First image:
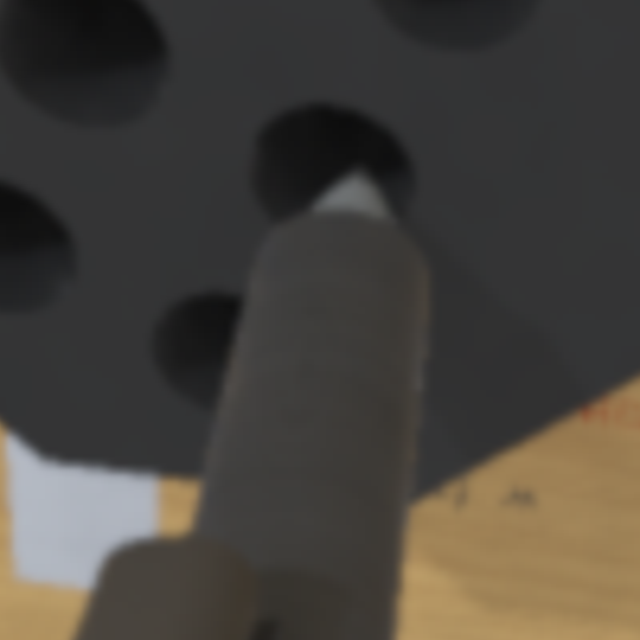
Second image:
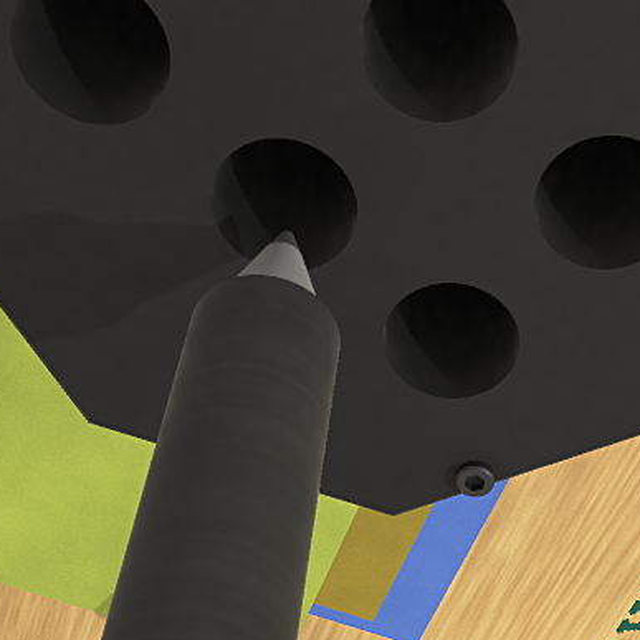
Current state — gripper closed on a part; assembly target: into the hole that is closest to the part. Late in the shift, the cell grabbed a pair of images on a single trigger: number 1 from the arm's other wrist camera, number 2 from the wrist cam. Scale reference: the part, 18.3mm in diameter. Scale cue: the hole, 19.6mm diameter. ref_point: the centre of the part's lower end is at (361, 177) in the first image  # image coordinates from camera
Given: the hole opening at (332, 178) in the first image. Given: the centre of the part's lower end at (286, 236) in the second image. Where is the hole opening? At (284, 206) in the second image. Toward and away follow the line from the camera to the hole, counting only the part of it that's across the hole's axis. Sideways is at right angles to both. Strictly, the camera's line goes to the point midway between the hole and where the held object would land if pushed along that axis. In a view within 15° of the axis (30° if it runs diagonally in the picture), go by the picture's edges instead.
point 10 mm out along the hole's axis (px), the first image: (318, 224)
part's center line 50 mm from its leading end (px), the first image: (315, 445)
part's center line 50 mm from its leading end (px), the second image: (233, 488)
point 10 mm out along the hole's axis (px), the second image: (273, 243)
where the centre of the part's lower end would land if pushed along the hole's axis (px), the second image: (288, 232)
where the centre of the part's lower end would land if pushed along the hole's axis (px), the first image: (362, 171)

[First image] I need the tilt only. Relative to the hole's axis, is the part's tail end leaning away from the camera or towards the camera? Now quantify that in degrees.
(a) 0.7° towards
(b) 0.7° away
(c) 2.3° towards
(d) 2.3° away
c

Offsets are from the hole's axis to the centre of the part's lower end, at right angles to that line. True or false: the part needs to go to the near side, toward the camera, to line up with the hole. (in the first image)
False

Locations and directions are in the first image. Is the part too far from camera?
No

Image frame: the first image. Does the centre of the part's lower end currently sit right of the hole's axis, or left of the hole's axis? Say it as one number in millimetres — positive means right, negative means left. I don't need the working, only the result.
3.1

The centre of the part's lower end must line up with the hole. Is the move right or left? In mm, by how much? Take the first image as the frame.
left, 3.1 mm

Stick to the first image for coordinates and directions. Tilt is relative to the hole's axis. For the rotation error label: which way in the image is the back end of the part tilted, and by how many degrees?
Right, 2.8°

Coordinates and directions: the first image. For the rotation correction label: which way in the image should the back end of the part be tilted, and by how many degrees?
Left, 2.8°

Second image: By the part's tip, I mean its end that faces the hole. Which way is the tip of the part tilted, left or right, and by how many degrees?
Left, 1.5 degrees

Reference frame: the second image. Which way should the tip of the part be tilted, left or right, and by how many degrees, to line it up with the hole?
Right, 1.5 degrees

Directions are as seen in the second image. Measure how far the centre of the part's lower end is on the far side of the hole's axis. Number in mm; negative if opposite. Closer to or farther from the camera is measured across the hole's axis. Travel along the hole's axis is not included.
3.5

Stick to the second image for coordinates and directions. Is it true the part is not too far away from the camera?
No
